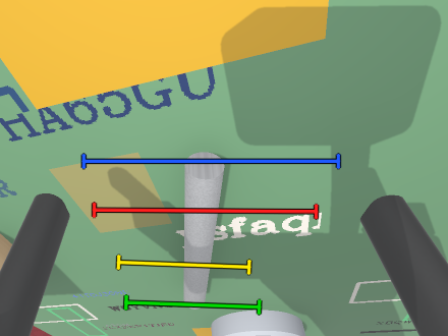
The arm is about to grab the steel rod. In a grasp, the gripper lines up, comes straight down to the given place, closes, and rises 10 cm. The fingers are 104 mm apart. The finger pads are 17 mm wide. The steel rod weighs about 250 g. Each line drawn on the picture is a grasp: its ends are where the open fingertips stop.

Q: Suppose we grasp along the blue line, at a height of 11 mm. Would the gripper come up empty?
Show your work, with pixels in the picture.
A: Open fingertips: (83, 161) and (338, 161)
Way in: clear.
The fingers overlap it by 6 mm from their tips.
They meet a corner or a slope.
That's too steep for friction to hold.
Answer: Yes
